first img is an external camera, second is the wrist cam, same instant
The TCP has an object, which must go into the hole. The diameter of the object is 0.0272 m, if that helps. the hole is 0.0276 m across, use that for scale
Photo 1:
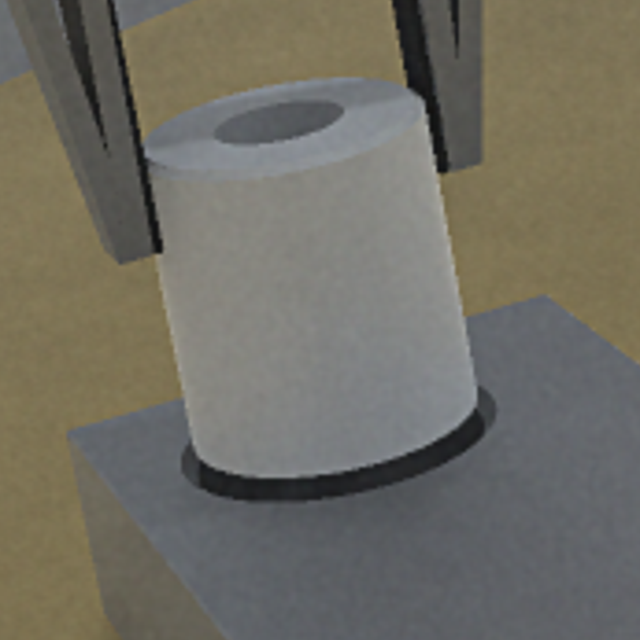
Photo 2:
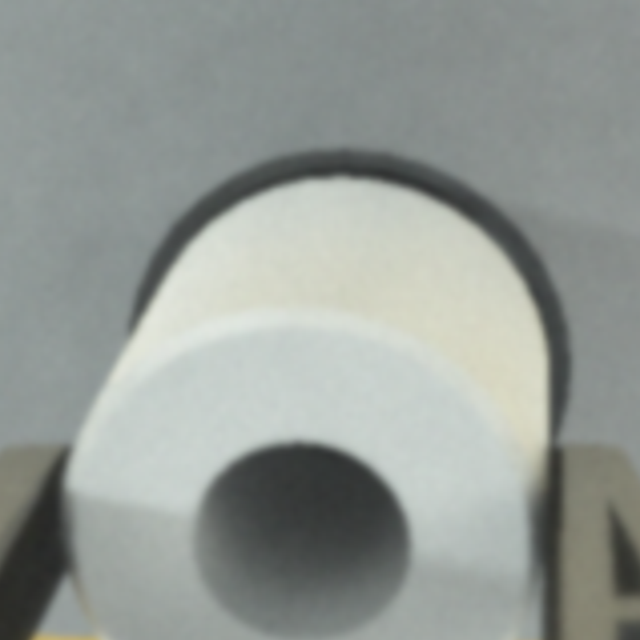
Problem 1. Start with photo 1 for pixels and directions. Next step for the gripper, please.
It's lined up and straight, so slide it straight in.
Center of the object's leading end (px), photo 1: (335, 417)
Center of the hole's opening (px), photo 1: (338, 434)
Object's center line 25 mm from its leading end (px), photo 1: (287, 170)
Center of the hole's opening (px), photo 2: (350, 366)
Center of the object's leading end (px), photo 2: (347, 374)
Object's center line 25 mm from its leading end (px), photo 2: (310, 511)
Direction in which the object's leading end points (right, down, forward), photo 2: [0.00, -0.39, 0.92]
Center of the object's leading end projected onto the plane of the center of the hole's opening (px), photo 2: (349, 366)
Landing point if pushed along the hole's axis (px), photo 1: (338, 434)
